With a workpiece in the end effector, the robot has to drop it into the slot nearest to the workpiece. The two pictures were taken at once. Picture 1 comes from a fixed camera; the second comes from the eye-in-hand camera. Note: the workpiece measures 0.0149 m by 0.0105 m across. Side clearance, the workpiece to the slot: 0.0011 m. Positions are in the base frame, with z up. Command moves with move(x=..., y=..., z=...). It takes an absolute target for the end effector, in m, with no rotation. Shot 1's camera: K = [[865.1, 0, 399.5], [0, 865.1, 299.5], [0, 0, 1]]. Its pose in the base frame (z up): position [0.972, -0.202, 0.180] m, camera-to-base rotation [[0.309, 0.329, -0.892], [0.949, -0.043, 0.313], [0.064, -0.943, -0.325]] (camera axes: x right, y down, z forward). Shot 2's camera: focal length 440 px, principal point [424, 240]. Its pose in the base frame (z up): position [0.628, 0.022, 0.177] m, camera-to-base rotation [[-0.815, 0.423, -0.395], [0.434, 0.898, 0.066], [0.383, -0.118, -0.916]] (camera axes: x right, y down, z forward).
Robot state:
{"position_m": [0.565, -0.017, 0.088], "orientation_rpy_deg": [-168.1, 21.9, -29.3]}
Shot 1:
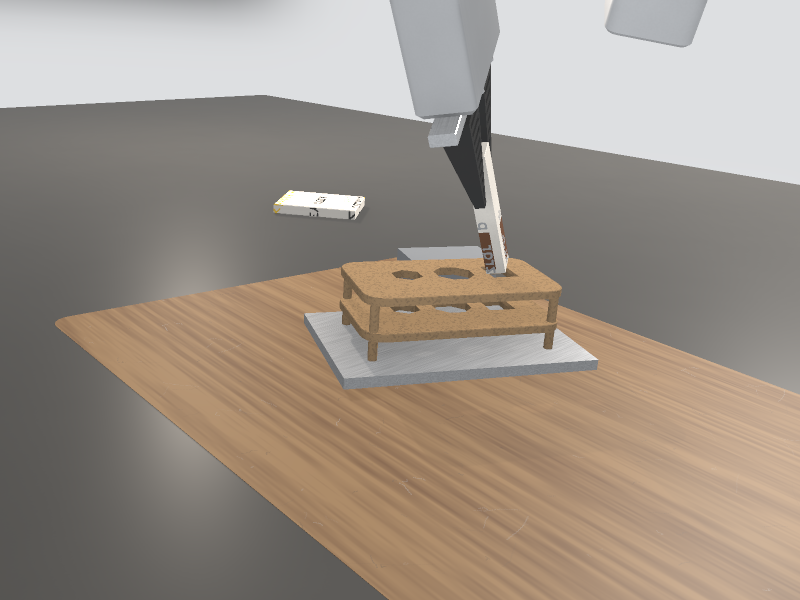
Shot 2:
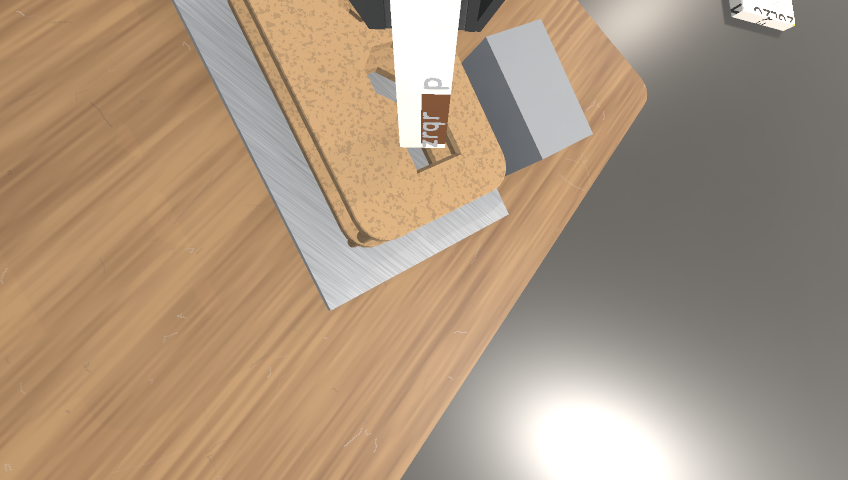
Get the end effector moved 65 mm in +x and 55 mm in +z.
move(x=0.630, y=-0.017, z=0.143)
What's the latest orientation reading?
[-168.1, 21.9, -29.3]
